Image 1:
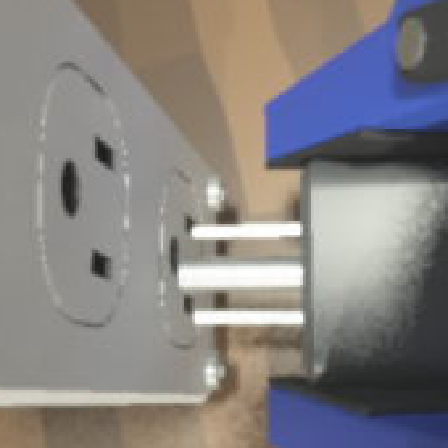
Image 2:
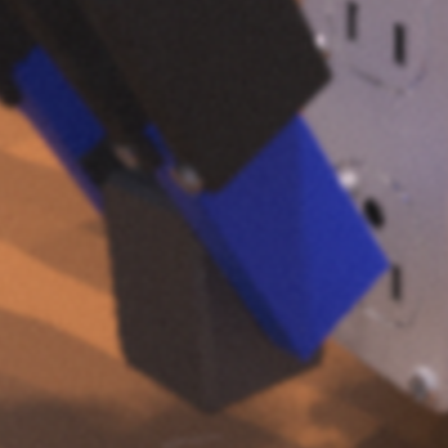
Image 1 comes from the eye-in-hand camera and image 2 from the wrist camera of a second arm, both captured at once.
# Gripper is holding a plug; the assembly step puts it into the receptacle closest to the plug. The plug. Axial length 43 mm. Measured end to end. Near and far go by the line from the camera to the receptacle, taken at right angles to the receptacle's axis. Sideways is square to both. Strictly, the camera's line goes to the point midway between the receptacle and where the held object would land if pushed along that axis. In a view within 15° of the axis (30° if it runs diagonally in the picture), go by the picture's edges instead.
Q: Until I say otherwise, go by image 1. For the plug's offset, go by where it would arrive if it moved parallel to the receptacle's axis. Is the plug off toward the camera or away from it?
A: toward
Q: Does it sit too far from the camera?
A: No.
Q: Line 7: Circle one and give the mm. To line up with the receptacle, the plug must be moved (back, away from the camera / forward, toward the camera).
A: Back, away from the camera, 5.2 mm
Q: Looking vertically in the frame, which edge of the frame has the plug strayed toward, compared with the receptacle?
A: The bottom edge
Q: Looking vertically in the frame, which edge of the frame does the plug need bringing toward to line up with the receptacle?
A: The top edge
